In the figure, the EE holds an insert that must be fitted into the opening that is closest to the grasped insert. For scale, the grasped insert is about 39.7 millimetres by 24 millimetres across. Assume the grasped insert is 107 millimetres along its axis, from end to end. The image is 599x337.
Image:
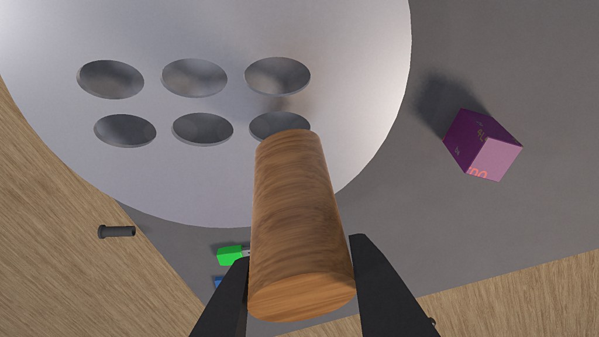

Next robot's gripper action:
Tilt the insert's tail end 3.7° to the left, pivoting on its tip. Turn it 15.0° clockwise, as seen from its tail end. Shift the insert 5.6 mm to the left. Then guide it straight in.
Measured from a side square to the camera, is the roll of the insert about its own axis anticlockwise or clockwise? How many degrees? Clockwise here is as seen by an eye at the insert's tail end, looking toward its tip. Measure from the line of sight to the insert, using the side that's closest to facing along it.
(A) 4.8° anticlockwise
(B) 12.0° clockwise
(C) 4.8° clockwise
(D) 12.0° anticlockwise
D
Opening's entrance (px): (279, 128)
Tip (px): (287, 148)
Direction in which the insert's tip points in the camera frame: [-0.07, -0.53, 0.84]
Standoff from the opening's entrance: 25.8 mm
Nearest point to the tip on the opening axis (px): (278, 148)
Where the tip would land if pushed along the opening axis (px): (288, 129)
